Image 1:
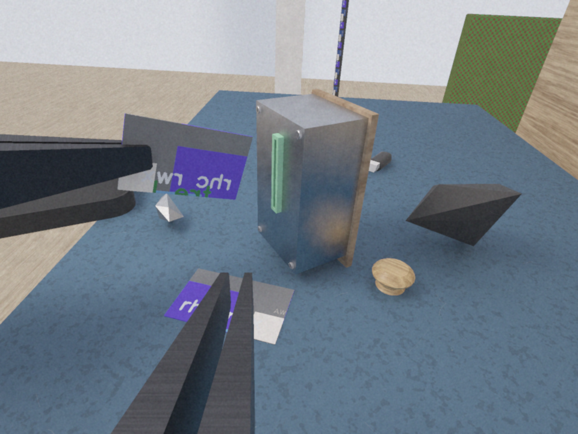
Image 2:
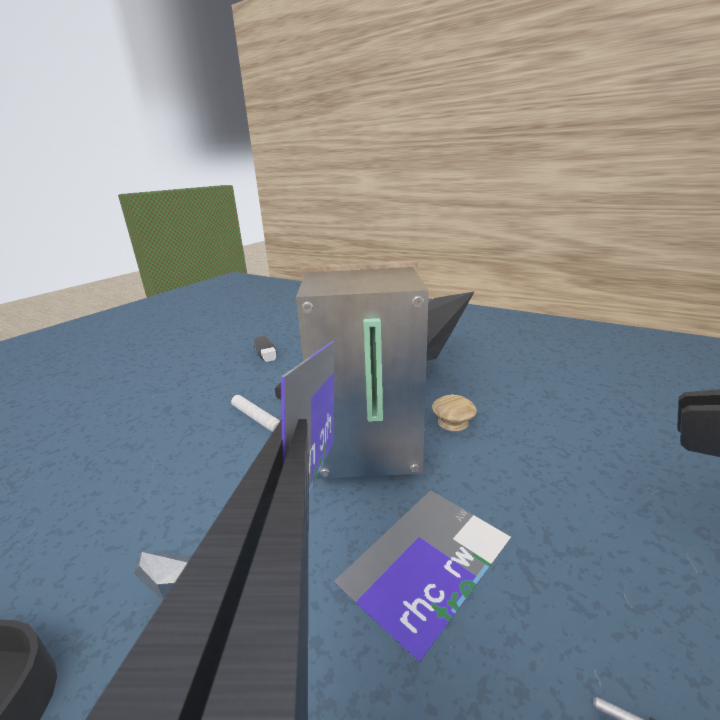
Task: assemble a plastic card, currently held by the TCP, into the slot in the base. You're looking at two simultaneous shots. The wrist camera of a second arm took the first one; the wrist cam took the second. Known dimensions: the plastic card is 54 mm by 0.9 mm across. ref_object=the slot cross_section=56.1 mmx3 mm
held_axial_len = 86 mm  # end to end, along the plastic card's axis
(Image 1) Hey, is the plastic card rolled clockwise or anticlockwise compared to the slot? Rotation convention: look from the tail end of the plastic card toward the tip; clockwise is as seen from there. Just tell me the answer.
Clockwise

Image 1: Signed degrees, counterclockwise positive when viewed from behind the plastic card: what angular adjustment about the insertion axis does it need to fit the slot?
+2.8

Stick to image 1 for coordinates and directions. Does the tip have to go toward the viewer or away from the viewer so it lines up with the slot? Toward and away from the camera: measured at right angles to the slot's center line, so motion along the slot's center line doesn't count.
Toward

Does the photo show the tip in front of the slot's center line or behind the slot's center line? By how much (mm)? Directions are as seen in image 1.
Behind, 20 mm

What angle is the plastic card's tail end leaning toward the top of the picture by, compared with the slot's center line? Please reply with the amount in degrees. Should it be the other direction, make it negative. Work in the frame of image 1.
+18.0

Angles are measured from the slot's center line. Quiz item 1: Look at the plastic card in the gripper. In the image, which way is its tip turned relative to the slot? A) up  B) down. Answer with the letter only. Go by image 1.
B

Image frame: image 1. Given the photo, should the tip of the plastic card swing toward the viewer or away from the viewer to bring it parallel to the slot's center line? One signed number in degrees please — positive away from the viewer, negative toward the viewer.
-1.4

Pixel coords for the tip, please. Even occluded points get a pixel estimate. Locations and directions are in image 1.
(243, 169)

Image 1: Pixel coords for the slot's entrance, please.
(274, 175)

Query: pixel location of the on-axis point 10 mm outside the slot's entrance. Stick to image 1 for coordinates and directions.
(262, 178)

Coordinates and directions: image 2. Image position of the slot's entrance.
(373, 374)

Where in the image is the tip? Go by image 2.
(333, 392)

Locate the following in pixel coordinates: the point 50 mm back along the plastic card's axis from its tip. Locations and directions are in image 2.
(310, 423)

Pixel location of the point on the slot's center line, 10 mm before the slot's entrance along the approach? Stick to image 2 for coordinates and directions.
(375, 383)

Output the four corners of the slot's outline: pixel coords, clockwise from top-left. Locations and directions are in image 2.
(369, 327), (375, 326), (377, 416), (372, 417)

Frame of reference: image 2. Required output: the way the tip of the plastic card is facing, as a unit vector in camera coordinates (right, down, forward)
[0.13, -0.16, 0.98]

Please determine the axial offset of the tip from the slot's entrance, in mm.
15 mm

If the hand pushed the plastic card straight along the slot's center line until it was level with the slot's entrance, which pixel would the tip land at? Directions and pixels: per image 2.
(333, 378)

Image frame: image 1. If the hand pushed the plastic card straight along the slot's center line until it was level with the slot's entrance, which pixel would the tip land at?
(261, 165)
